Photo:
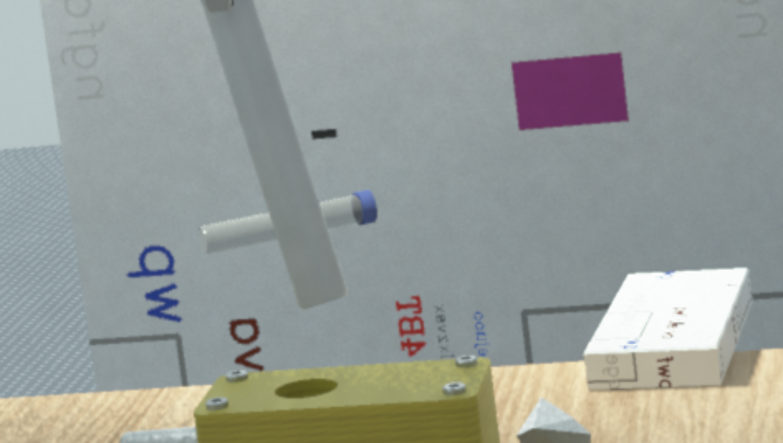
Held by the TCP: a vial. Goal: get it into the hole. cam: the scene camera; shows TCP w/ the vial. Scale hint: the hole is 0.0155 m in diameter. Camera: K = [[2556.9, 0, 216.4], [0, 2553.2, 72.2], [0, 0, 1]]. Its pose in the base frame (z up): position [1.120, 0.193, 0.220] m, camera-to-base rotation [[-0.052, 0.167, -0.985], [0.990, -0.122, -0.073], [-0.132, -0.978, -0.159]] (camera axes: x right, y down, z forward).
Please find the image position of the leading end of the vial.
(324, 302)

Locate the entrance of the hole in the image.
(306, 388)

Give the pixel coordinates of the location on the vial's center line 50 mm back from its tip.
(260, 102)

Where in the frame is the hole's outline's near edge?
(307, 397)

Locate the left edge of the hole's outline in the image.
(274, 392)

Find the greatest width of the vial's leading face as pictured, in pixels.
46 px

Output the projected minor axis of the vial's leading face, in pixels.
2 px

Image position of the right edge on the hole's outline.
(338, 384)

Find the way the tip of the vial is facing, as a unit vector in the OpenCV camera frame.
[0.30, 0.95, -0.07]

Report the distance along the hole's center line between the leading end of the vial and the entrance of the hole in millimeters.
21.3 mm

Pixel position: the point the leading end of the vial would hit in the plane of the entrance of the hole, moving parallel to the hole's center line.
(335, 388)

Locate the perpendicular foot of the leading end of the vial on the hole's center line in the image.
(295, 303)

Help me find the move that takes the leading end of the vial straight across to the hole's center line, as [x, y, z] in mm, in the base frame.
[-2.7, -7.1, 0.0]

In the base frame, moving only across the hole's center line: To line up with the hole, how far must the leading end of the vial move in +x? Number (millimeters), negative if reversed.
-2.7

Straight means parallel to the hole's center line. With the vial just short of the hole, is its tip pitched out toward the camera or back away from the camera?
Out toward the camera

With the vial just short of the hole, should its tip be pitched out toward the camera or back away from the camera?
Back away from the camera

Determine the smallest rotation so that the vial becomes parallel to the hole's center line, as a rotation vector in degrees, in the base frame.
[-11, 12, 0]

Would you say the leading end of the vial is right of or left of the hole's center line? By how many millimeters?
Right, 7.0 mm

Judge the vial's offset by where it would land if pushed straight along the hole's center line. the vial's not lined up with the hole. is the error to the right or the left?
to the right

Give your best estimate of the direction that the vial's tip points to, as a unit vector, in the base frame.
[0.21, 0.19, -0.96]

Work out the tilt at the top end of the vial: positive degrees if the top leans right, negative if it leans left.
-10°

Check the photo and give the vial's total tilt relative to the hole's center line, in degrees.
16°
